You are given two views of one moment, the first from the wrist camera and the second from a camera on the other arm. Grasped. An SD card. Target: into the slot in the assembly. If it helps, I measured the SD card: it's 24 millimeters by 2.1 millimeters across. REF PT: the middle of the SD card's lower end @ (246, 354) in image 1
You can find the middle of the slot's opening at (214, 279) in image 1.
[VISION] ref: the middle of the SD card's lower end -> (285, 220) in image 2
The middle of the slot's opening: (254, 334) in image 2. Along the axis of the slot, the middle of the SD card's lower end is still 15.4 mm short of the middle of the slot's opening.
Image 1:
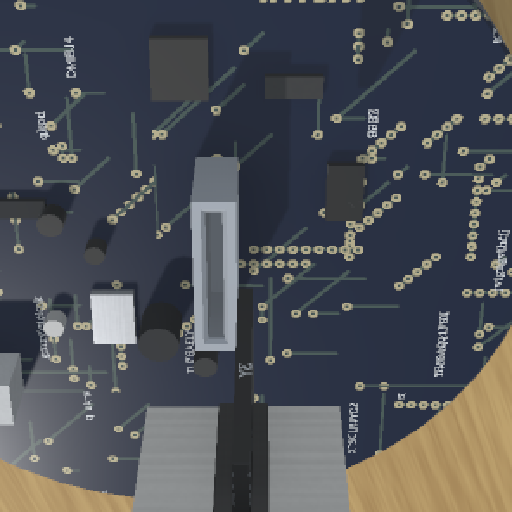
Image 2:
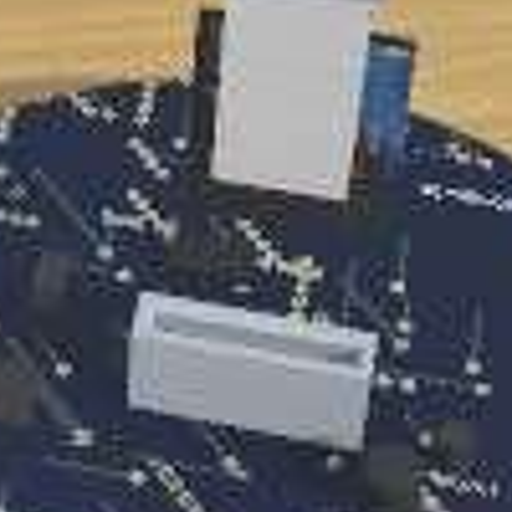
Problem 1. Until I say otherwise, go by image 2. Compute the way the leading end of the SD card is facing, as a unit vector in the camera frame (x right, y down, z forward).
[0.00, 0.75, 0.66]

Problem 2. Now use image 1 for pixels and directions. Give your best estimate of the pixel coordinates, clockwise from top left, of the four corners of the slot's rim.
(204, 213), (222, 213), (224, 341), (207, 341)

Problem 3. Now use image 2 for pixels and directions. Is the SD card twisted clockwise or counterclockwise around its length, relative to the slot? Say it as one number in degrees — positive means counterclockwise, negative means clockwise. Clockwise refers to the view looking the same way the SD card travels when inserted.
1

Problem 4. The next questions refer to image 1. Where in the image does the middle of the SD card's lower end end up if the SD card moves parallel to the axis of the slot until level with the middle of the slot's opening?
(247, 289)

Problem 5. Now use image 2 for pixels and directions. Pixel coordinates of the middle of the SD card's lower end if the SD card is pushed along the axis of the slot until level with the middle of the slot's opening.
(276, 303)

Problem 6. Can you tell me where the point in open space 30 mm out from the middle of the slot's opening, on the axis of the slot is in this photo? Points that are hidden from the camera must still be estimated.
(271, 167)

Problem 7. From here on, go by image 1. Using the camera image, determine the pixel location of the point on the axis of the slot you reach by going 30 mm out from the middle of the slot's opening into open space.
(205, 418)

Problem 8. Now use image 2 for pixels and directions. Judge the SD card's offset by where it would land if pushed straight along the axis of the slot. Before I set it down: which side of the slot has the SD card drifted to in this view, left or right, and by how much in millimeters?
Right, 2 millimeters

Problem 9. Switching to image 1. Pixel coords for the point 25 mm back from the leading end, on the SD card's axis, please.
(243, 492)

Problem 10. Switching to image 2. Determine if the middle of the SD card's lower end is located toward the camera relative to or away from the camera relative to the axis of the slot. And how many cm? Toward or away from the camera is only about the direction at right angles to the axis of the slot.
away, 0.5 cm
